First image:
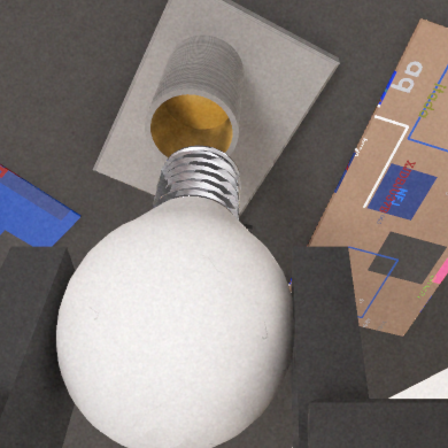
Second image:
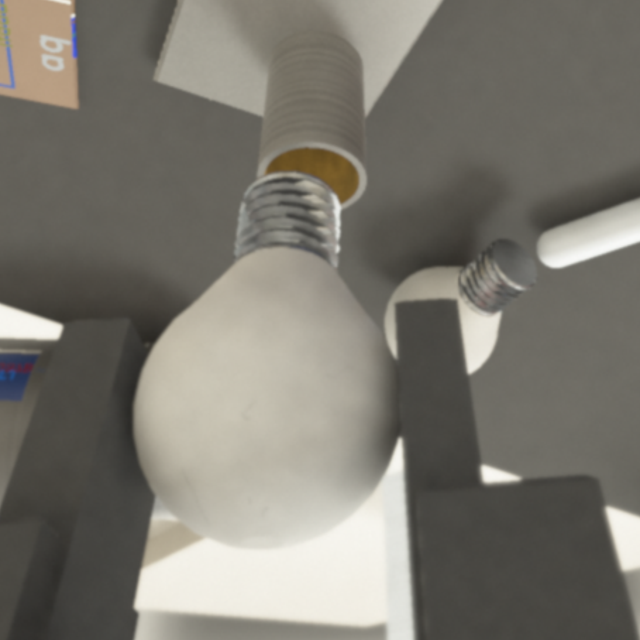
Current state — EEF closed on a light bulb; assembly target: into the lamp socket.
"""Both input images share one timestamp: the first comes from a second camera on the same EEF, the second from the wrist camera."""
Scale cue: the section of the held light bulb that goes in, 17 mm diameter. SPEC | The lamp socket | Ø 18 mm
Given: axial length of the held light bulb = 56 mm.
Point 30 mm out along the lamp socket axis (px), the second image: (307, 319)
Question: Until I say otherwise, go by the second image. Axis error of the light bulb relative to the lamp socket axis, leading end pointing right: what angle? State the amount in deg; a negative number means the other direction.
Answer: 1
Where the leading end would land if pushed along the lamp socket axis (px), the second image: (294, 161)
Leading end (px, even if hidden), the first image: (201, 176)
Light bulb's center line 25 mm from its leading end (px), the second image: (281, 324)
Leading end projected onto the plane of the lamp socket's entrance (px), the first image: (205, 152)
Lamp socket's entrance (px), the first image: (191, 131)
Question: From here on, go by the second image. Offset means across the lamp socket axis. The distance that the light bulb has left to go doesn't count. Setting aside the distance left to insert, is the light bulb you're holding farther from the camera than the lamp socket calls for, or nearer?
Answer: Nearer
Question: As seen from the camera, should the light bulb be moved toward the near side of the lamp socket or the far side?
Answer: far
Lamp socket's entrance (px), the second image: (312, 180)
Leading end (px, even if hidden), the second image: (291, 202)
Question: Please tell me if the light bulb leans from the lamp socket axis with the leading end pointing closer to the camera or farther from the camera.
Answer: Farther
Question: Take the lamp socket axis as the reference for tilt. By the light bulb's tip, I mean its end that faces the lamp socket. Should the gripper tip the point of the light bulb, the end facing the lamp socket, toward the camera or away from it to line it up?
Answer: Toward the camera
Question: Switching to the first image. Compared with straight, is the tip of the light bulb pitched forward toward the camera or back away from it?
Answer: The tip is pitched forward toward the camera.
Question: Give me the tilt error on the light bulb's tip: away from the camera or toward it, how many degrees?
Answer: Toward the camera, 3°
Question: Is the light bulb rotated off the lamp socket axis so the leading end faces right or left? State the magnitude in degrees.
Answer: 1° left
